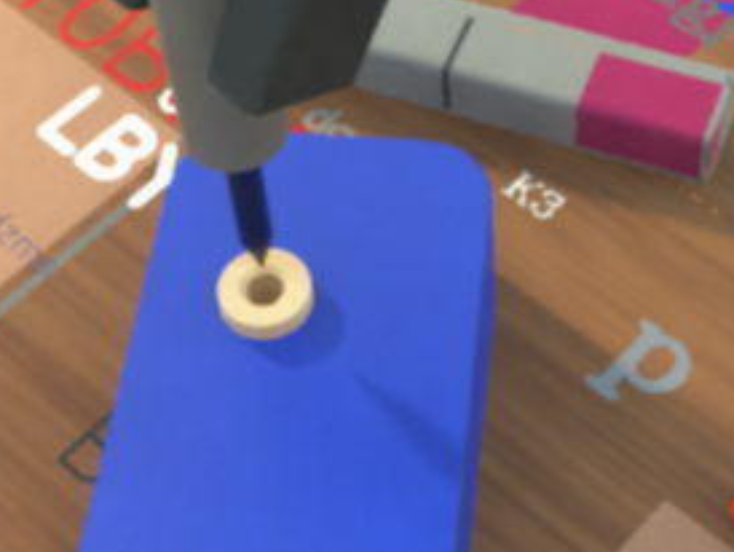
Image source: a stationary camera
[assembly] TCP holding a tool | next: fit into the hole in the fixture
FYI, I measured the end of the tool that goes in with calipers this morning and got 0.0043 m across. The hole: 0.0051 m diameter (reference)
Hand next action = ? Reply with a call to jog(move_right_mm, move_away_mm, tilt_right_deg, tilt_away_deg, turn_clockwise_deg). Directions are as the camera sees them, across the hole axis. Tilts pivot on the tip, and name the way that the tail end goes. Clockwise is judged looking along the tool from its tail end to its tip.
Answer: jog(-0.2, 0.1, 0, 0, 0)
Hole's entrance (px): (264, 286)
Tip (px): (261, 265)
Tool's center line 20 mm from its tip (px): (242, 166)
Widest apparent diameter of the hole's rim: 41 px
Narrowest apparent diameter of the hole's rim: 33 px
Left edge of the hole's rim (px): (244, 290)
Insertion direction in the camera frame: [0.02, 0.64, 0.77]
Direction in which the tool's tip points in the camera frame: [0.02, 0.64, 0.77]
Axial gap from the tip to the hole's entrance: 4.8 mm
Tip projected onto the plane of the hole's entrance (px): (265, 286)
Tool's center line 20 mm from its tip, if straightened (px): (242, 166)
